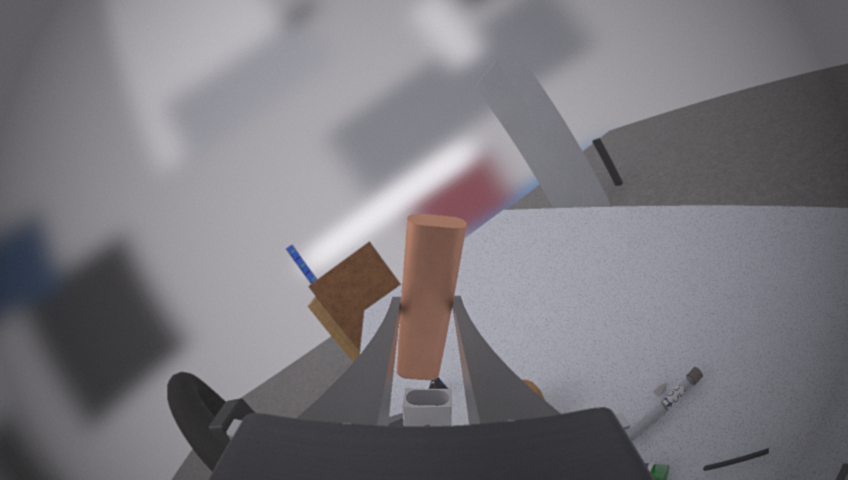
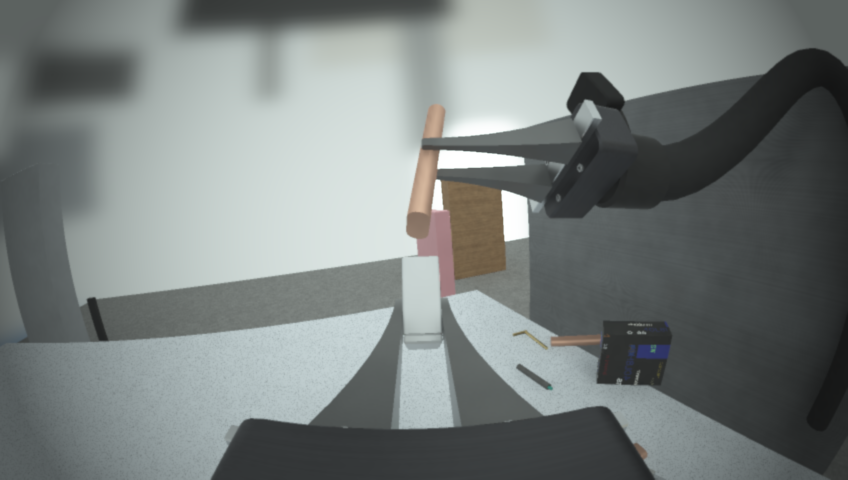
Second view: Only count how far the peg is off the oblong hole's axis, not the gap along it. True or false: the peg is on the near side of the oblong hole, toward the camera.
True
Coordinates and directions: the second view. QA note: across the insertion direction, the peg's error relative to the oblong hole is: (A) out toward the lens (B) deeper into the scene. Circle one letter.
A
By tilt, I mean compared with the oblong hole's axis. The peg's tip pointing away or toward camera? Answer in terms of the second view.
toward
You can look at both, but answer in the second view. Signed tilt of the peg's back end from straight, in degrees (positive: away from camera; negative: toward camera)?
+7°
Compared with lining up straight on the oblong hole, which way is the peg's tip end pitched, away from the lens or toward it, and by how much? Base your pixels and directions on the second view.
Toward the lens, 7°
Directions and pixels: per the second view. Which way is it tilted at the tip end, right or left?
left
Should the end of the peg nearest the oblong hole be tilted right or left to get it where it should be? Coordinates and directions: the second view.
right
